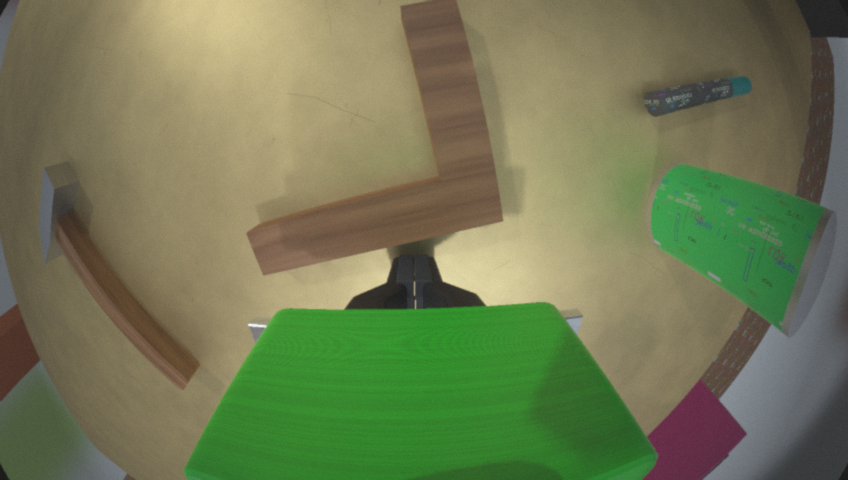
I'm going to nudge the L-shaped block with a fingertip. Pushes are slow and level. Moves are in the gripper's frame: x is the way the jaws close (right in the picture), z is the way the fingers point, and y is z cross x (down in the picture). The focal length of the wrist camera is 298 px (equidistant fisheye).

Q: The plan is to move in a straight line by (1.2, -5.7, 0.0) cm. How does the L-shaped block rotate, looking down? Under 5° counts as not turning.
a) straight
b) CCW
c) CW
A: b

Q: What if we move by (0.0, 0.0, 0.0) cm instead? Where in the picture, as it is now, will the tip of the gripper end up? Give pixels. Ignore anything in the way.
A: (414, 272)

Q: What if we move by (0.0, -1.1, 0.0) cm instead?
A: (413, 254)

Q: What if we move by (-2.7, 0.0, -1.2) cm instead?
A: (362, 284)

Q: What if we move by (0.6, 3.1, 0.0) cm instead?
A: (425, 318)
